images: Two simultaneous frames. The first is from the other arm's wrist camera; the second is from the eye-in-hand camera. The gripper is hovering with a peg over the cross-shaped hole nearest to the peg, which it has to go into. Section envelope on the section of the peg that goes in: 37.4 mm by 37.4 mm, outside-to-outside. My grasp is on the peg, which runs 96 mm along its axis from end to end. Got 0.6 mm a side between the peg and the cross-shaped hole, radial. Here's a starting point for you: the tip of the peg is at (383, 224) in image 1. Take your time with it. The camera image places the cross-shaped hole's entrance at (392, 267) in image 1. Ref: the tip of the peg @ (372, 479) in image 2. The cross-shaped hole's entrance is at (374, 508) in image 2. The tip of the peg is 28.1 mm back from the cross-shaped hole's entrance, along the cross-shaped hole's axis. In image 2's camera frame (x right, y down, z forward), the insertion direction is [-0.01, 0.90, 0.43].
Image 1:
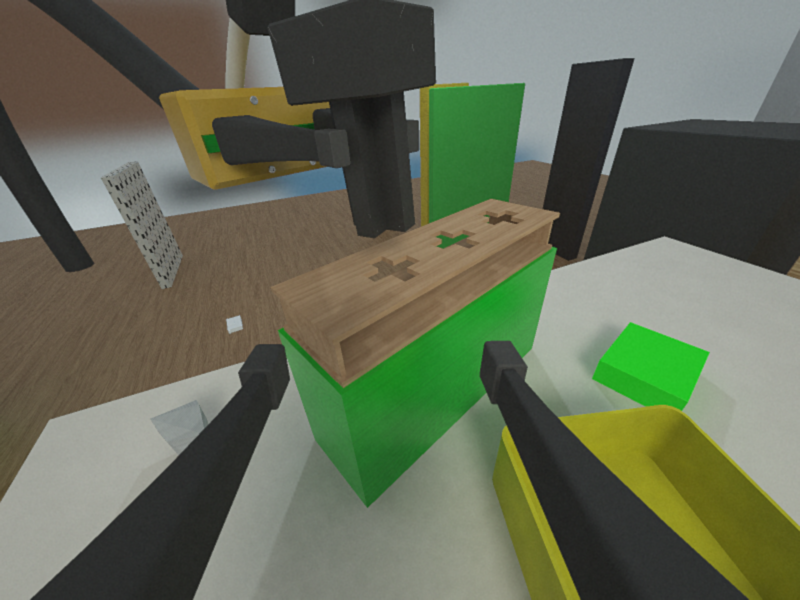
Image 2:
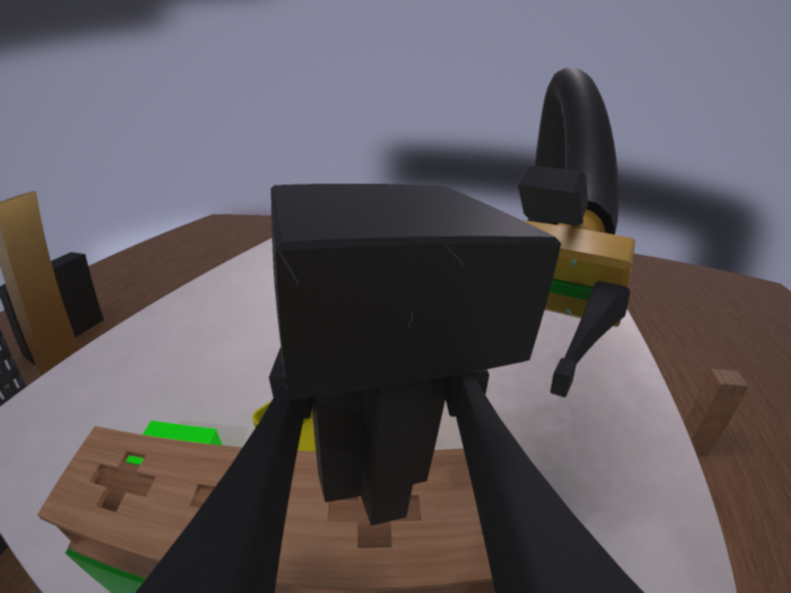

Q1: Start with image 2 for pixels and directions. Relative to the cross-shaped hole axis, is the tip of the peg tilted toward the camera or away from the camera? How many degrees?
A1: Away, 1°
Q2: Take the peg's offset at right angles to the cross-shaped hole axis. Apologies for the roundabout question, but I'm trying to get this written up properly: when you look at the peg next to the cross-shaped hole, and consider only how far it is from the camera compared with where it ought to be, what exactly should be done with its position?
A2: Move it farther from the camera
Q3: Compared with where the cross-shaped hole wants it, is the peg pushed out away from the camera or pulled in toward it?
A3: Pulled in
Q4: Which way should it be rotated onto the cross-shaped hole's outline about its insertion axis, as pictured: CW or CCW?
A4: CW
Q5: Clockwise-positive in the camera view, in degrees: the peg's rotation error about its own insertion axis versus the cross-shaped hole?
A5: -16°
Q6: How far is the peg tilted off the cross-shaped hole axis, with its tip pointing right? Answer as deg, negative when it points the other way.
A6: -4
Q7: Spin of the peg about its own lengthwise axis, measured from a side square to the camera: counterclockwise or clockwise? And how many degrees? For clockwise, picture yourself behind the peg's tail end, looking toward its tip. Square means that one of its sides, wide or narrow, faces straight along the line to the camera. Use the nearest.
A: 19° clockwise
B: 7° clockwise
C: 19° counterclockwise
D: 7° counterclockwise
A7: C
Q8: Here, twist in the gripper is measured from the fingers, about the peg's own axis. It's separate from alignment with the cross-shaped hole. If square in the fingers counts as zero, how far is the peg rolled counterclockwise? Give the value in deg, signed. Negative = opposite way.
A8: +16
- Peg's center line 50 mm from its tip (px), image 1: (370, 133)
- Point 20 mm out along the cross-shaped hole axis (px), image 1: (390, 239)
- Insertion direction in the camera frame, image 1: [0.05, 0.83, 0.55]
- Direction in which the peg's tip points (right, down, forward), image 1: [0.11, 0.81, 0.58]
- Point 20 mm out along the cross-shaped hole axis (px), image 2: (372, 481)
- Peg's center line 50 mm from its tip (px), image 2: (379, 372)
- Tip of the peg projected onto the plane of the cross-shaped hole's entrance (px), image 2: (374, 518)
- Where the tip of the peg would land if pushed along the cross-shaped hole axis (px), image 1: (387, 265)
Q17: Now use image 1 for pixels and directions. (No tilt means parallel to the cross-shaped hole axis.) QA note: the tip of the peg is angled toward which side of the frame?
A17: Right
